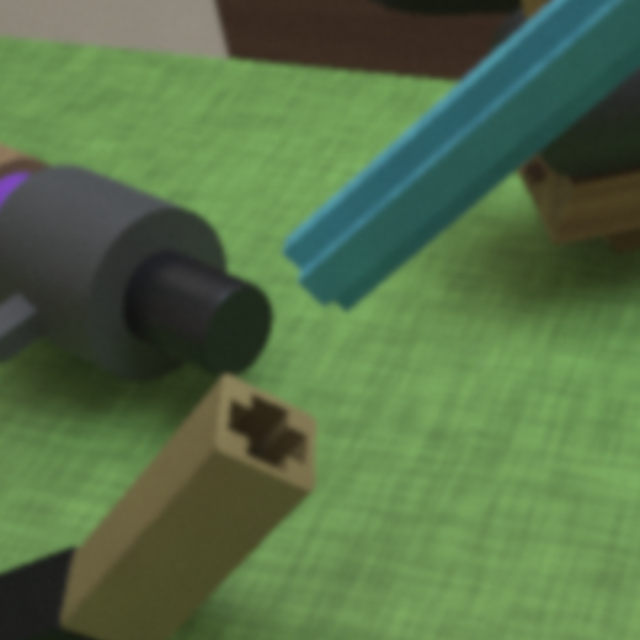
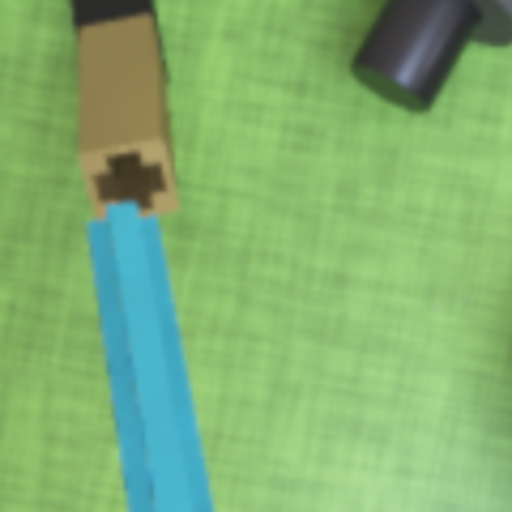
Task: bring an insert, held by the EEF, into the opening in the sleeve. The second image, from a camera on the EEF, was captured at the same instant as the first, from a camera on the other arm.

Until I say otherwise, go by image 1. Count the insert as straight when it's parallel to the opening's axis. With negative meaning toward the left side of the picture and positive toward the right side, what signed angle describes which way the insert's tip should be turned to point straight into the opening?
+8°
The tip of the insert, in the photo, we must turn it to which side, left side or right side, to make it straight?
right
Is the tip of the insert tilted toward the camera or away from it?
toward
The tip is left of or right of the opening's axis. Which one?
Left
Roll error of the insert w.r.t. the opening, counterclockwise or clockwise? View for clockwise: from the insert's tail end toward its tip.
Clockwise
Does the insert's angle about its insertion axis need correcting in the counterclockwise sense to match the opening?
Yes.
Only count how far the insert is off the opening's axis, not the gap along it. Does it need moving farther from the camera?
Yes.
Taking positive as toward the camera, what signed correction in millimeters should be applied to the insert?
-3.6 mm
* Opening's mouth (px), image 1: (268, 432)
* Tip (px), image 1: (316, 275)
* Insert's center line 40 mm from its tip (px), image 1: (569, 56)
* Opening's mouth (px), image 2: (130, 183)
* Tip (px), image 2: (122, 229)
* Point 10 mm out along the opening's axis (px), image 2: (131, 217)
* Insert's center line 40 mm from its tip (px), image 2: (158, 441)
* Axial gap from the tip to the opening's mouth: 25.8 mm
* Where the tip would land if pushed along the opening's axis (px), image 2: (118, 137)
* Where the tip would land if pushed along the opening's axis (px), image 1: (208, 403)
